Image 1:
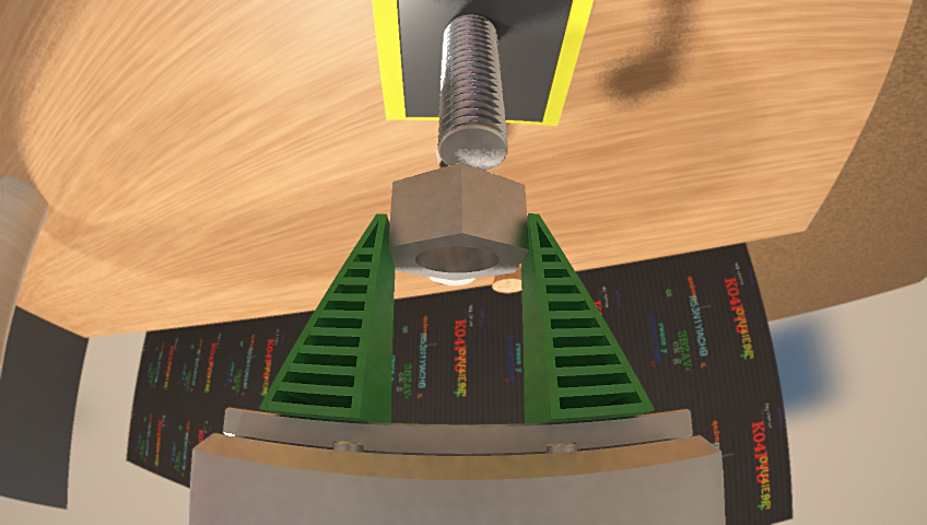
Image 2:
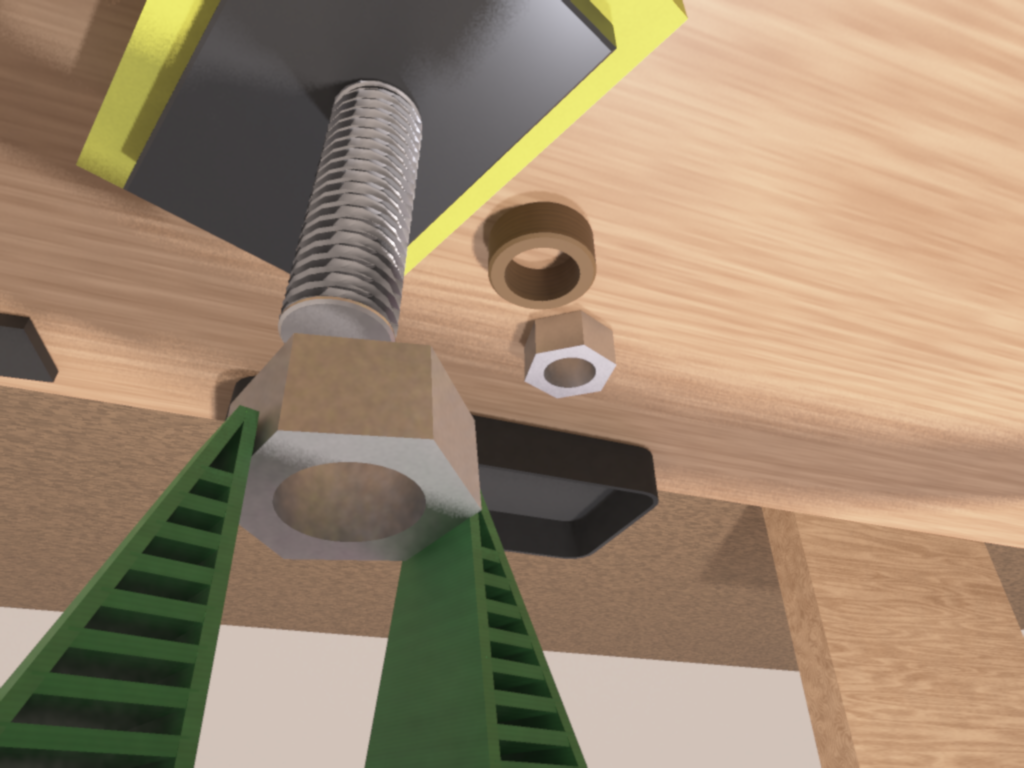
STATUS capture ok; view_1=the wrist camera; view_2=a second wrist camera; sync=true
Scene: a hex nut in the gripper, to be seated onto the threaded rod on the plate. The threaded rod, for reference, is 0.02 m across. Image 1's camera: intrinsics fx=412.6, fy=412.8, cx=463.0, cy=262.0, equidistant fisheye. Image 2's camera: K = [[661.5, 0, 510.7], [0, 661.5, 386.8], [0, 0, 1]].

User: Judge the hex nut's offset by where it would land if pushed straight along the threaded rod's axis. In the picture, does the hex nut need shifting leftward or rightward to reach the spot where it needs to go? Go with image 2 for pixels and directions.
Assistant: It needs shifting leftward.
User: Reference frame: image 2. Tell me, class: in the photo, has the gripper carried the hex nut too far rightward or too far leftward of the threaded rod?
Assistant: It has carried it too far rightward.
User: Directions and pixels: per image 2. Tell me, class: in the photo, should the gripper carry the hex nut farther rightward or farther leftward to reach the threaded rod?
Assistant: It should carry it farther leftward.
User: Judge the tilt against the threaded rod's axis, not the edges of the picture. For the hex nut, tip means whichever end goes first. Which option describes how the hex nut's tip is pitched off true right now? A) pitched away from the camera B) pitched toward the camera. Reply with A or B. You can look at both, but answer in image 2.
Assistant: A
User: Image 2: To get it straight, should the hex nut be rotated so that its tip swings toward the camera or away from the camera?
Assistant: Toward the camera
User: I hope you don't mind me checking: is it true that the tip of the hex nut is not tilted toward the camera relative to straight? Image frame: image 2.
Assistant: Yes
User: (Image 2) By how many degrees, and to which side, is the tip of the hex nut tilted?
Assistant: 3° to the left
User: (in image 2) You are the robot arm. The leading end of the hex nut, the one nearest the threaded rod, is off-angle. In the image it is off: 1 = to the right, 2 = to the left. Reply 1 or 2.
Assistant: 2
